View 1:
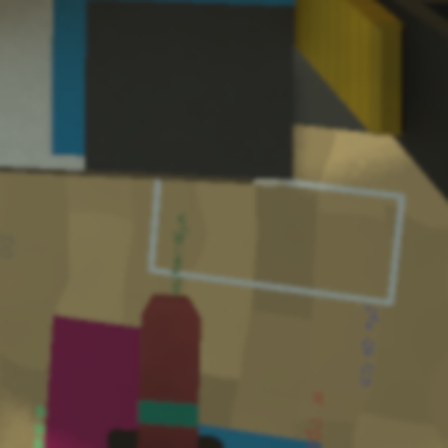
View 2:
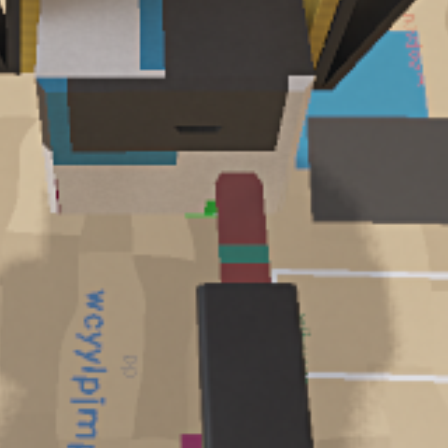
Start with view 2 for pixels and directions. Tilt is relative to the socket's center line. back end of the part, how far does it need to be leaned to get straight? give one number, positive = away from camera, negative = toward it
-4.4°
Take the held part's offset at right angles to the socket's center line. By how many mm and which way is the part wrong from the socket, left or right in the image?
4.0 mm right
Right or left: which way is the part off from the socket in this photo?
It's off to the right.
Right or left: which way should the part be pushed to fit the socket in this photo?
It should be pushed to the left.
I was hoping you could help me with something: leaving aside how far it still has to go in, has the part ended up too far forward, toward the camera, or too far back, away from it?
forward
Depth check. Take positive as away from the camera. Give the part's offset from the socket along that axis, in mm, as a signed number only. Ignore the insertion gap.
-4.9
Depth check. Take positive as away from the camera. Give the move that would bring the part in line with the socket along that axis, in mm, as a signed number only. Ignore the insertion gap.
+4.9
